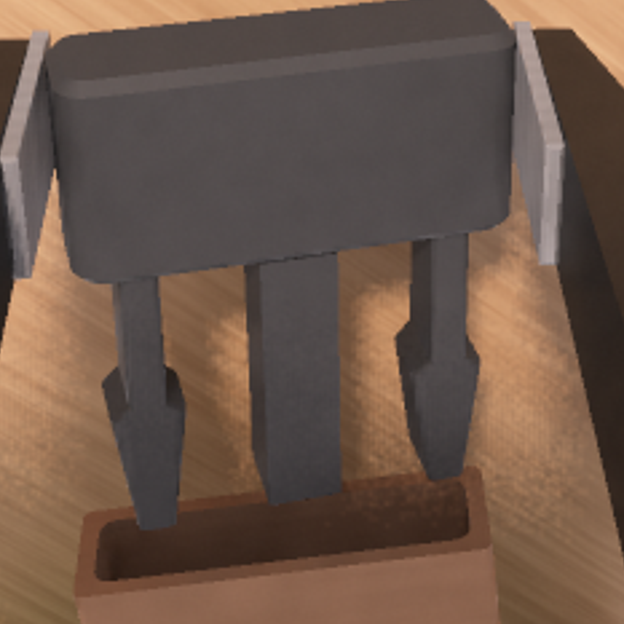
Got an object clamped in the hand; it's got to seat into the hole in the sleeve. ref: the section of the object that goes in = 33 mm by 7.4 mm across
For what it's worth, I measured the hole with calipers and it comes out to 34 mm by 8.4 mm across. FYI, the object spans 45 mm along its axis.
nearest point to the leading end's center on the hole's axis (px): [276, 499]
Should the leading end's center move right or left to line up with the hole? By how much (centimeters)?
0.2 cm left
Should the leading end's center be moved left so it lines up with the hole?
yes
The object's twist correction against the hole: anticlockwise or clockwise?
The twist correction is clockwise.
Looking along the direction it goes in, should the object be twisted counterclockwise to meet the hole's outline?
No.
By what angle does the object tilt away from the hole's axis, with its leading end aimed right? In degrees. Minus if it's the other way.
-6
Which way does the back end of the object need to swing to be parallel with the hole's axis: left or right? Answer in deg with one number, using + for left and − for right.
6
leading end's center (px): [296, 477]
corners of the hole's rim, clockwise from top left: [100, 521], [463, 478], [472, 538], [92, 583]
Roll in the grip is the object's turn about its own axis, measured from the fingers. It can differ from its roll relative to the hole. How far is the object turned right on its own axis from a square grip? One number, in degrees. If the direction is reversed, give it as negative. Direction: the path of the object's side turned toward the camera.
12
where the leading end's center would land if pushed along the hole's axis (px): [301, 507]
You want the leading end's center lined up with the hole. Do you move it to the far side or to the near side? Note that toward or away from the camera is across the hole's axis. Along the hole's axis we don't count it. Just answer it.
near side
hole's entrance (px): [282, 529]
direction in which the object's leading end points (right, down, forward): [-0.01, 0.86, 0.51]
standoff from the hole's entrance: 0.4 cm
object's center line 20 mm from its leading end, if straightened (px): [265, 296]
